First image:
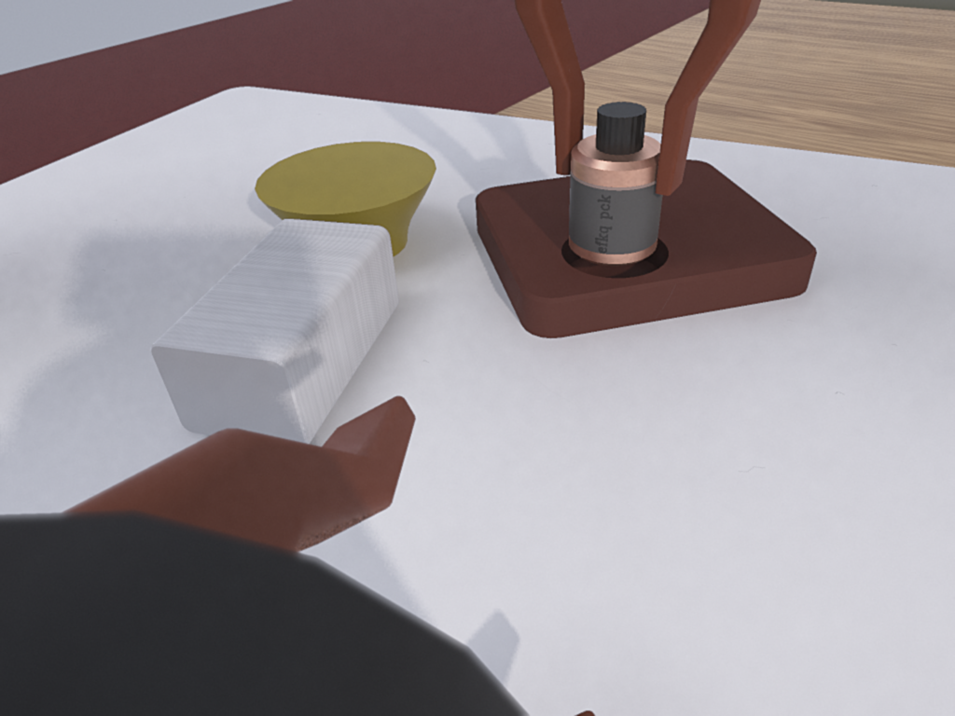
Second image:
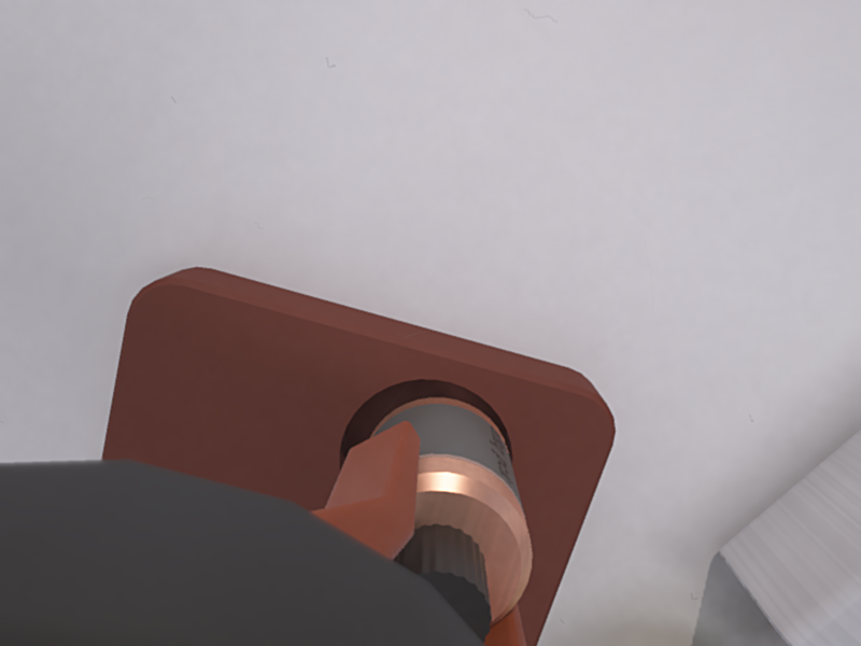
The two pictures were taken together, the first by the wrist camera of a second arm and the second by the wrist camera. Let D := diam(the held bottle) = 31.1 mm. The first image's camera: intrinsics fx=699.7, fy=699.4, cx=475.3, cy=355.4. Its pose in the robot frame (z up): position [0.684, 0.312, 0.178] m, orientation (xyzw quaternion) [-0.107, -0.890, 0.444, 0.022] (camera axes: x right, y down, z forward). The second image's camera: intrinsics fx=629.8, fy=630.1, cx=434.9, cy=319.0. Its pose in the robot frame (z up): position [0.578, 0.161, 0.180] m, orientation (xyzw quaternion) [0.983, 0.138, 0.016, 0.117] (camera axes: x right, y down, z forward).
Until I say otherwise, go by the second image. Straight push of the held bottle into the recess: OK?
Yes. It's lined up and straight, so guide it straight in.
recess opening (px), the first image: [614, 250]
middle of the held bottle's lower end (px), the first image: [611, 247]
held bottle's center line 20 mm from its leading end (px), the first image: [615, 195]
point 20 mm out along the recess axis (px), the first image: [618, 200]
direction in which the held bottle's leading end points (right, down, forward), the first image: [0.05, 0.79, 0.61]
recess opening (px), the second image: [425, 461]
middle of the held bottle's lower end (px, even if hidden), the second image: [436, 461]
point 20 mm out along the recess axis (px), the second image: [424, 508]
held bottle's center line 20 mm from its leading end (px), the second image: [436, 510]
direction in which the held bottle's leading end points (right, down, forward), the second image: [0.00, -0.23, 0.97]
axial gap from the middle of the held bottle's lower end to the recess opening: 2.9 mm
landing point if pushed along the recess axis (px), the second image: [436, 455]
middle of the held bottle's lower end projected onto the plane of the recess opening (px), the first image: [611, 254]
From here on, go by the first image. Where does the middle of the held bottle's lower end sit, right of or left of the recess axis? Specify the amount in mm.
1.0 mm left
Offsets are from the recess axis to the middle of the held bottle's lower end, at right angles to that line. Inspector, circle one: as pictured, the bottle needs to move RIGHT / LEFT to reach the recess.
Right
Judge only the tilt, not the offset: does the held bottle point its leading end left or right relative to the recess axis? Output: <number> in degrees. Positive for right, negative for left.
0
